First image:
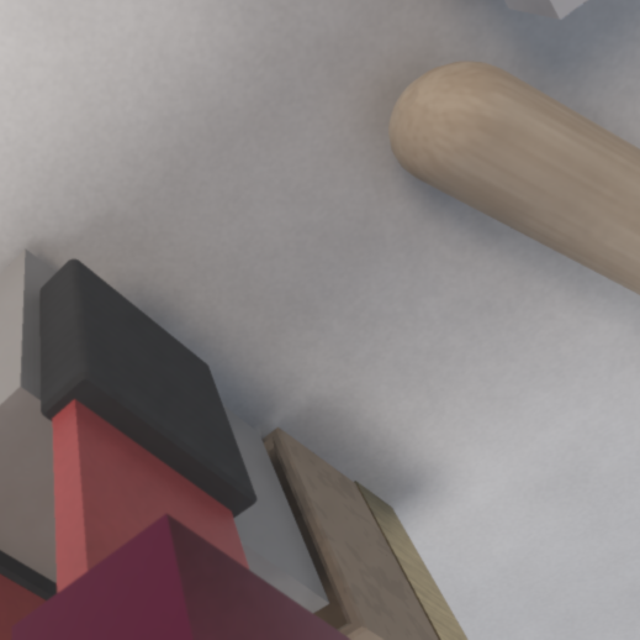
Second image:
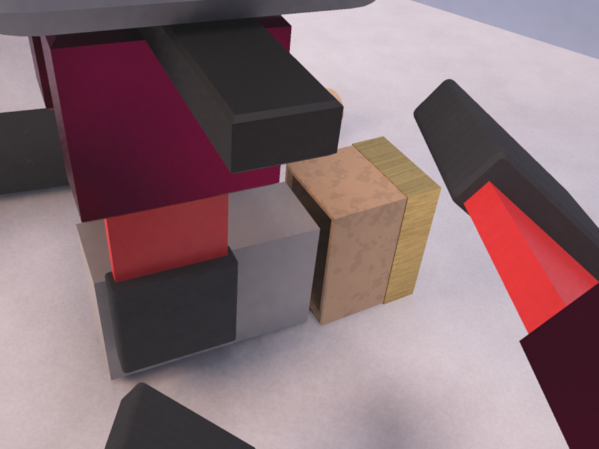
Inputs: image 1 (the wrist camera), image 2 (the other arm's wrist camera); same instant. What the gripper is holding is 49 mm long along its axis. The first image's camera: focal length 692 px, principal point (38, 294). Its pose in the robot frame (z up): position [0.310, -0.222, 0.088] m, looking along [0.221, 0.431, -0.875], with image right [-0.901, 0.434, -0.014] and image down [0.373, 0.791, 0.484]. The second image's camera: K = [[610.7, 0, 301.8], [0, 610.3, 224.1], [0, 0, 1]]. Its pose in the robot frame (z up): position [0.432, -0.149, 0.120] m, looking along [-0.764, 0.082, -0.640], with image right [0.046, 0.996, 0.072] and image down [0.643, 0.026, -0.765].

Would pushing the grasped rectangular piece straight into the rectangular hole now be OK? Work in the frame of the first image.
No. Swing the grasped rectangular piece's rear end 2° away from the viewer, pivoting on its leading end. Move the grasped rectangular piece 0.1 cm toward the bottom of the picture and 0.1 cm toward the viewer. Then push it straight in.

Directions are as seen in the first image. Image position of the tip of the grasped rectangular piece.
(237, 541)

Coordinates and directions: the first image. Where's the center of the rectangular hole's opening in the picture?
(248, 556)

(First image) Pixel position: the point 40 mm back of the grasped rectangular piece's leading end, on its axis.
(29, 396)

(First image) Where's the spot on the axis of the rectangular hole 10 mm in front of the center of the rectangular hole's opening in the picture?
(199, 525)

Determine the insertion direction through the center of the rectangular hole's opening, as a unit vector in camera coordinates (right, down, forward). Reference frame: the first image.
[0.78, 0.55, 0.29]

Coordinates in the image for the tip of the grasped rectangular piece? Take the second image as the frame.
(296, 252)

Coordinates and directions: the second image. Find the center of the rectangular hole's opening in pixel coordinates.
(303, 245)

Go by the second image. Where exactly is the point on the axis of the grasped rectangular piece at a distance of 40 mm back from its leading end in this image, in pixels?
(136, 293)

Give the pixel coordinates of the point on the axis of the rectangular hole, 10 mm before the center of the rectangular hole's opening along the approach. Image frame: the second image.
(267, 256)

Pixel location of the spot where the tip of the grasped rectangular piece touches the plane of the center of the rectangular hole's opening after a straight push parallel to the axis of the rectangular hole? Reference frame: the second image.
(302, 250)

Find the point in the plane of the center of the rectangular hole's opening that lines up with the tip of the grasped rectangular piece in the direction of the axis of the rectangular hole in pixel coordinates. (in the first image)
(246, 547)
